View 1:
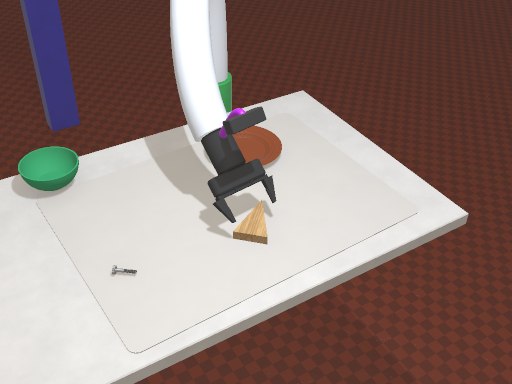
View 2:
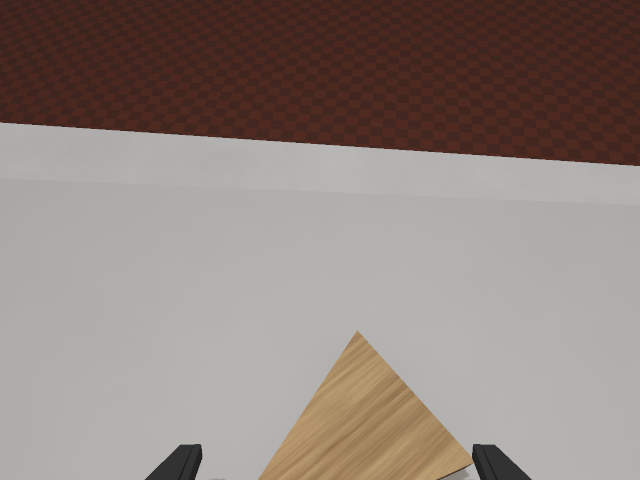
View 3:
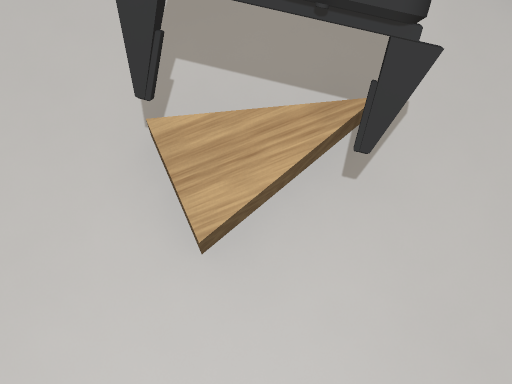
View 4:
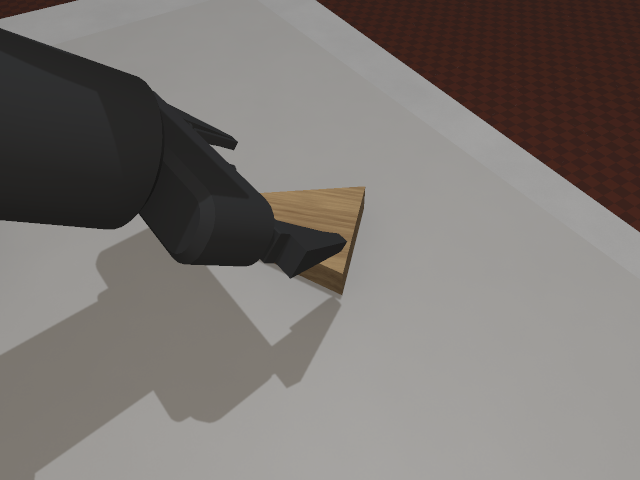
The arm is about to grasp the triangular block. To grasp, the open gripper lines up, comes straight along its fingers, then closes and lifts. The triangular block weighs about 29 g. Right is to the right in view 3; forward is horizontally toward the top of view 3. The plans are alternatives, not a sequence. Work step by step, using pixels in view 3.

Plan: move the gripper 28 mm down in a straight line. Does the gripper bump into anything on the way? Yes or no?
Path of the gripper's tip: (251, 124) to (250, 154)
Height above the table: 36 mm to 8 mm
After 19 mm, a finger hits the triangular block at (158, 120).
Answer: Yes

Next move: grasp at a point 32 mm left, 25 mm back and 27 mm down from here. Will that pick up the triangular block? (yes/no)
Open fingertips: (82, 184) and (269, 232)
Their height above the table: 9 mm
Way in: clear.
The fingers overlap it by 15 mm from their tips.
They meet a corner or a slope.
That's too steep for friction to hold.
Answer: no

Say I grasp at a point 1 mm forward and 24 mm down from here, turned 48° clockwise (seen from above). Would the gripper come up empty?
Open fingertips: (209, 75) and (295, 231)
Their height above the table: 12 mm
Way in: clear.
The fingers overlap it by 10 mm from their tips.
Width at the pads: 37 mm
Once gripped, the pads press on it about 15° from head-on.
Weight: about 29 g
Center of mass: (242, 158)
The pads can hold that.
Answer: No
